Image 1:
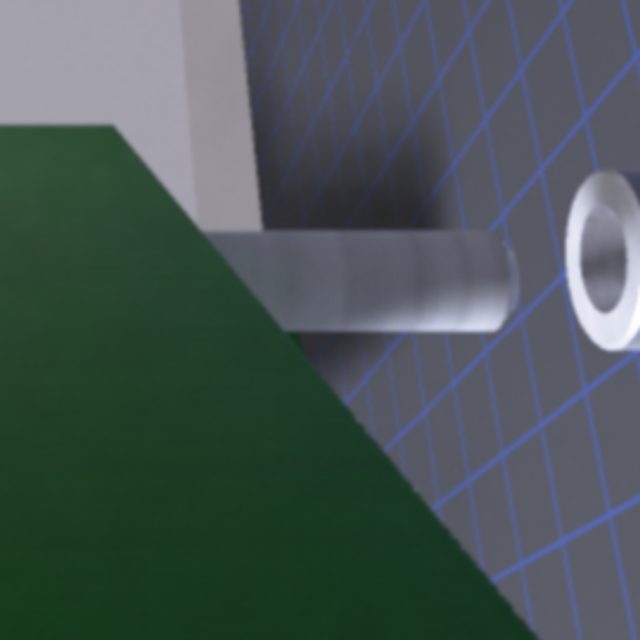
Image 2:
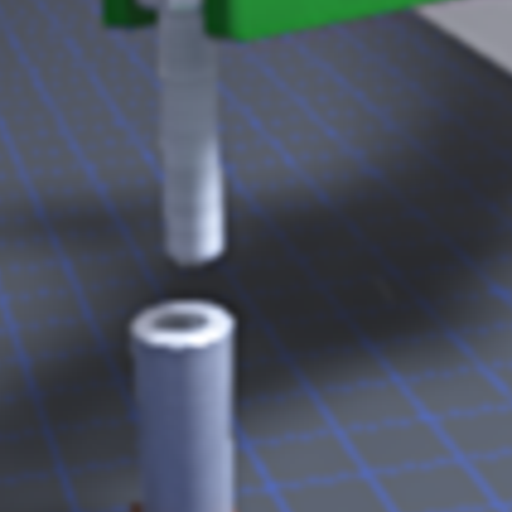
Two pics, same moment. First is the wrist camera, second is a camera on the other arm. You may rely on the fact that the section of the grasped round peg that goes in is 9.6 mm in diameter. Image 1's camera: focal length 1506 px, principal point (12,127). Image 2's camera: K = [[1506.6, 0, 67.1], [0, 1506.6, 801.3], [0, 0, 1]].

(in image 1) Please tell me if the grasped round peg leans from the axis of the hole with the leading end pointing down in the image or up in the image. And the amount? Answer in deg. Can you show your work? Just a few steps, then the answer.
Leading end at (506,280)
20 mm back along its center line: (301,280)
If it were straight, that would be at (301,280)
The difference has a component of 0.0 px up in the image
At about 10.46 px/mm, that's 0.0 / 10.46 = 0.0 mm
Its rear end leans asin(0.0 / 20) = 0° that way
Answer: 0°

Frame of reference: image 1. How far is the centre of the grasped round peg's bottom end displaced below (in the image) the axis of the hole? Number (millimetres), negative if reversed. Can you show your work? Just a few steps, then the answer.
Leading end at (506,280), hole at (602,258)
Gap along the axis ≈ 11.0 mm
Pushed straight in, it lands at (617,280)
Its miss has a component of 21.3 px down in the image
Scale that way ≈ 10.23 px/mm
Offset = 21.3 / 10.23 = 2.1 mm
Answer: 2.1

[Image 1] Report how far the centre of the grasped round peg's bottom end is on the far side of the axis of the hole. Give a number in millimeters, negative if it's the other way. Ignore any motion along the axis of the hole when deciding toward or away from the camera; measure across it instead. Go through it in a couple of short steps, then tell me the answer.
Image 1: leading end at (506,280), hole at (602,258)
Image 2: leading end at (193,257), hole at (180,322)
Let g be the gap along the axis, d the offset away from image 1's camera, and s the offset downward in image 1
s ≈ 2.1 mm
In image 1 it looks 8.8 mm out along the axis: 0.91 g + 0.41 d = 8.8
In image 2 it looks 11.2 mm out along the axis: 0.93 g - 0.37 d - 0.06 s = 11.2
Solving: g = 11.0 mm, d = -3.0 mm
Answer: -3.0
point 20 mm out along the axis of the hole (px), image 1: (404,259)
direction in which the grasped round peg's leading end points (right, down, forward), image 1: [1.00, 0.00, 0.05]
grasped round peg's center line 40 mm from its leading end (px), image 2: (187,15)
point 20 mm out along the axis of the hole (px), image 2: (177,212)
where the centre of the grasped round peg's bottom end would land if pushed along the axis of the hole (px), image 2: (194,315)

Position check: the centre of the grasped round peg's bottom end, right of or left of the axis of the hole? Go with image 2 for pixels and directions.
right

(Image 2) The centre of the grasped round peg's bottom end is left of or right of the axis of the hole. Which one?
right
